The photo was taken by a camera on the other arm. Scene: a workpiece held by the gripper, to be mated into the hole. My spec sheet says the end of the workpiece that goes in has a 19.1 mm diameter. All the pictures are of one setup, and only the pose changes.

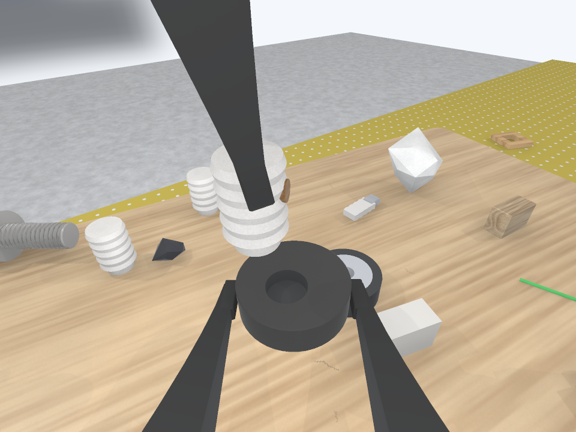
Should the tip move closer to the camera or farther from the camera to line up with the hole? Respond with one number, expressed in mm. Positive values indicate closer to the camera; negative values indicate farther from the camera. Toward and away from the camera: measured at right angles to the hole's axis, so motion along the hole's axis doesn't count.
-0.1
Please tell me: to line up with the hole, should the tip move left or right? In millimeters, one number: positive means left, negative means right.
-10.5
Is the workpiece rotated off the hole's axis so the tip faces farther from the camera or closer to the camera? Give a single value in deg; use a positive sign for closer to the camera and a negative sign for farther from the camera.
0

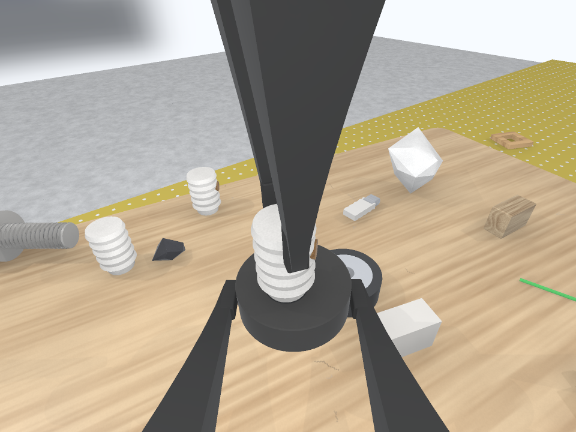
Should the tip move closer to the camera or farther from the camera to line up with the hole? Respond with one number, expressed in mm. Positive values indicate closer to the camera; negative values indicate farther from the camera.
0.0
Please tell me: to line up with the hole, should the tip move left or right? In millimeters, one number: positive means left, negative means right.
0.0
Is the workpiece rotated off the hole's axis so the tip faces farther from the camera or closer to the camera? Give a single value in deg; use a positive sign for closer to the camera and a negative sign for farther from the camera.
0

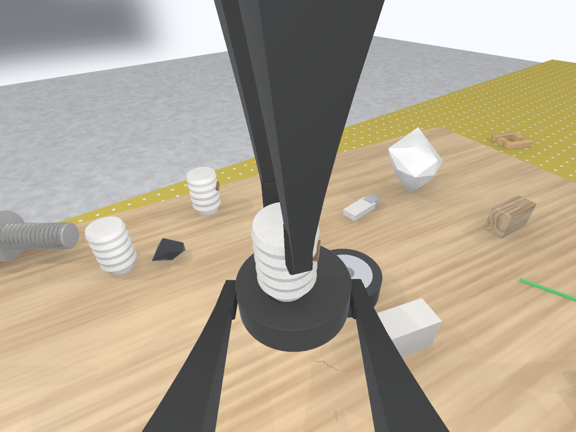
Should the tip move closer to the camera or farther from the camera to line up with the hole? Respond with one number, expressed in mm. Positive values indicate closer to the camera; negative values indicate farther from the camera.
-1.8
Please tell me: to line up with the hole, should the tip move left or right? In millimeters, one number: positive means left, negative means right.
+0.4
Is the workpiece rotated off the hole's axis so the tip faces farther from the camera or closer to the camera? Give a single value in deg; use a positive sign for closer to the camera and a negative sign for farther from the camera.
-5

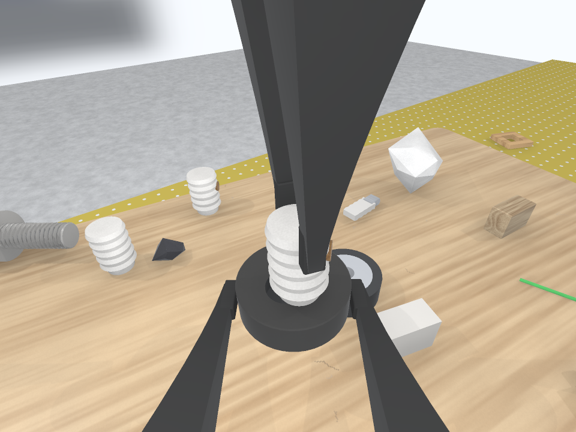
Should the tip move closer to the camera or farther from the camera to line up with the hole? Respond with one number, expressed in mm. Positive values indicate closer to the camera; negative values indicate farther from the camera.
-3.4
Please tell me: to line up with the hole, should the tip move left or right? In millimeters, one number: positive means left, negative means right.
+5.6
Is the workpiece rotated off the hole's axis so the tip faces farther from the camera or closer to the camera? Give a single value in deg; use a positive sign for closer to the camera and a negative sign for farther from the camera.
+2

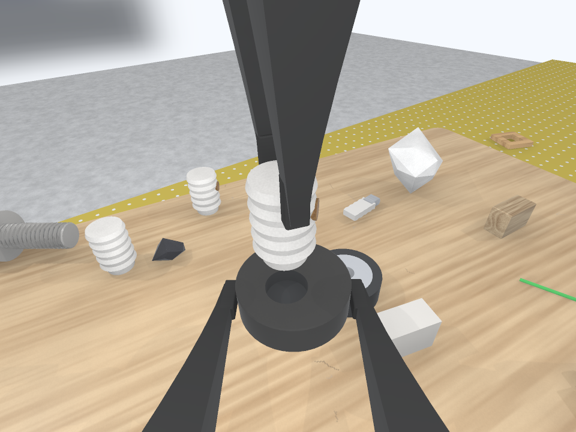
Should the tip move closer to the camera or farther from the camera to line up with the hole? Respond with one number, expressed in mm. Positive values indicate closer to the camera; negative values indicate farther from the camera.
0.0
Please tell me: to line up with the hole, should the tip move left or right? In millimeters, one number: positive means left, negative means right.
0.0
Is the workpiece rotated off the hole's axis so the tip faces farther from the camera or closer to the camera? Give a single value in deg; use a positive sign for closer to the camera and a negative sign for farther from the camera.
0

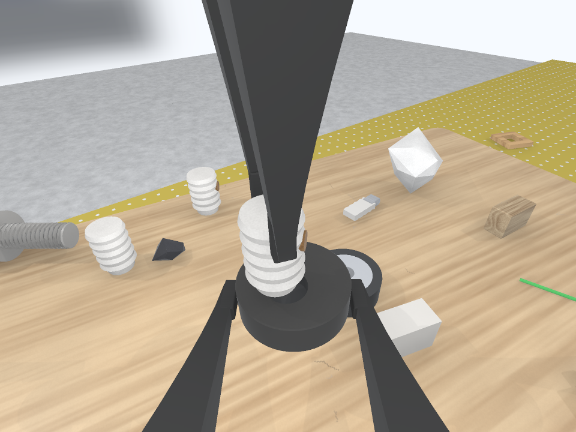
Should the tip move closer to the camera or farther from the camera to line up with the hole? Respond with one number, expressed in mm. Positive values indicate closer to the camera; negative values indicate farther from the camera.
-1.4
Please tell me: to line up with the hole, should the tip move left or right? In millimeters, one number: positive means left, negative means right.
-4.4
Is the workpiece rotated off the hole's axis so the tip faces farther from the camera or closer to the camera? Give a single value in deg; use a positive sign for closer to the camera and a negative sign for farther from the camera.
+1
